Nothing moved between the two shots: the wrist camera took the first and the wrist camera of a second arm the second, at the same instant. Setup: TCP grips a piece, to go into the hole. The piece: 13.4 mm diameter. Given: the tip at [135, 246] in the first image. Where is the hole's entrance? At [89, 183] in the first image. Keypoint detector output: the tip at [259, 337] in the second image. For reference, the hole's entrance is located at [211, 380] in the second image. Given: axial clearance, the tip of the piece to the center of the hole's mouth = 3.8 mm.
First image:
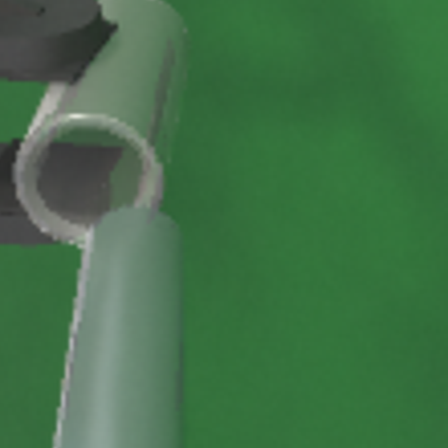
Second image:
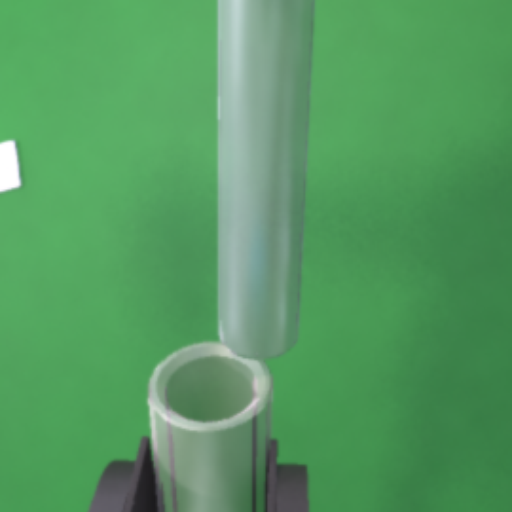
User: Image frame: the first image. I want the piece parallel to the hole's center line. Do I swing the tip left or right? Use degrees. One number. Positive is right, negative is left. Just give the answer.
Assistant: 4
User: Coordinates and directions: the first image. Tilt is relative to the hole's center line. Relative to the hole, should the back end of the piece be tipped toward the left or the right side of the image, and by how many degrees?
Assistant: Toward the left side, 4 degrees
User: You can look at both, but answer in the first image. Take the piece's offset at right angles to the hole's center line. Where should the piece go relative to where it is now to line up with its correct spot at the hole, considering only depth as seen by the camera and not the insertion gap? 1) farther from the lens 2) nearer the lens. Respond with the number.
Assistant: 2
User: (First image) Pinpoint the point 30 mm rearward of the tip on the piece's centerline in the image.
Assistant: [124, 386]
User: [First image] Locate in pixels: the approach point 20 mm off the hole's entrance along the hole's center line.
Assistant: [64, 261]
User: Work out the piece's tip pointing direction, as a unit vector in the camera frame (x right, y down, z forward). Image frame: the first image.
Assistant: [-0.05, -0.38, 0.92]
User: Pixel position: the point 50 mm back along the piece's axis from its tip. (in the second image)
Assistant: [265, 37]
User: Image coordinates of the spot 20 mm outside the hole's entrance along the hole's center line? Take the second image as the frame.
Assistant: [208, 276]
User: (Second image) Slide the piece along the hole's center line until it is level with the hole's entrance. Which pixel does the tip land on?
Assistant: [258, 355]
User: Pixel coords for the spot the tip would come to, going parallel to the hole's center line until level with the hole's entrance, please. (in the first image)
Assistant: [138, 232]
